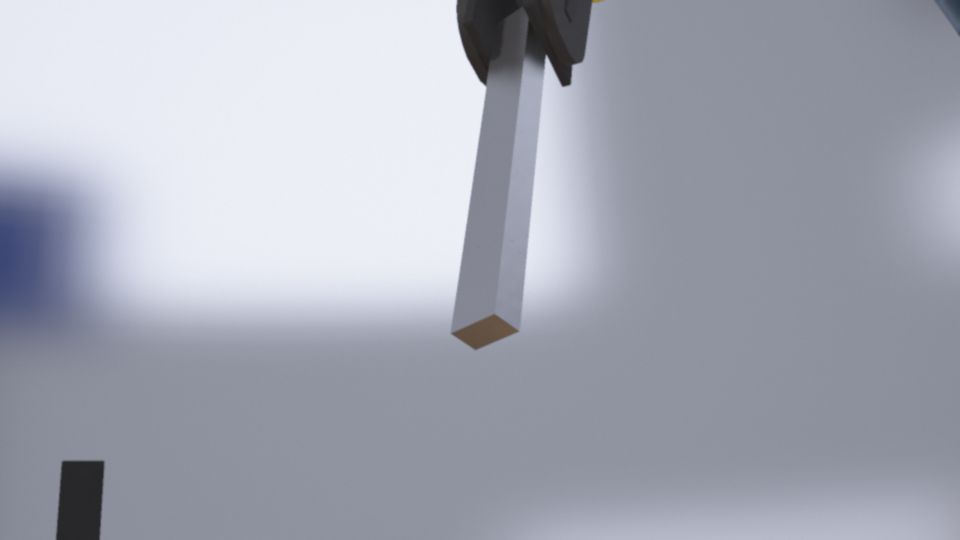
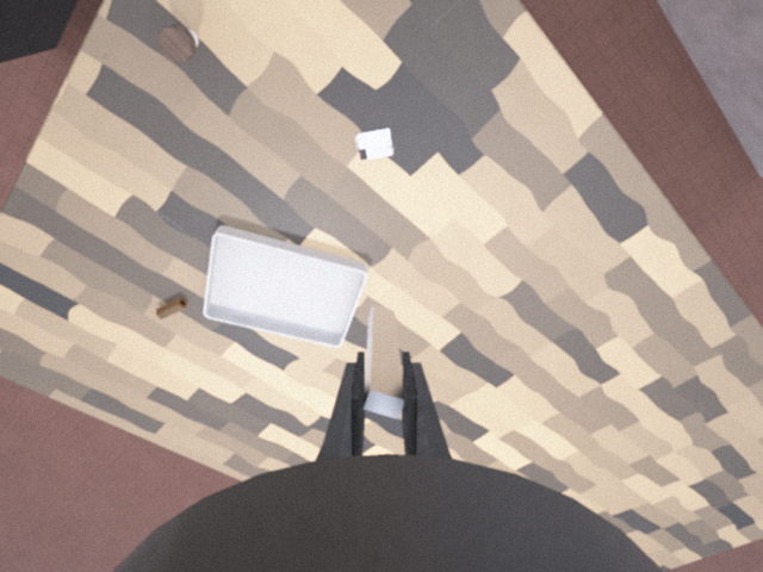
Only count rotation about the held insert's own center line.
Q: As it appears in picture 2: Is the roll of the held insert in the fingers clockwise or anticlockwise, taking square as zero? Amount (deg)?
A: clockwise, 18°
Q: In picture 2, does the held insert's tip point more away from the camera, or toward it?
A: away
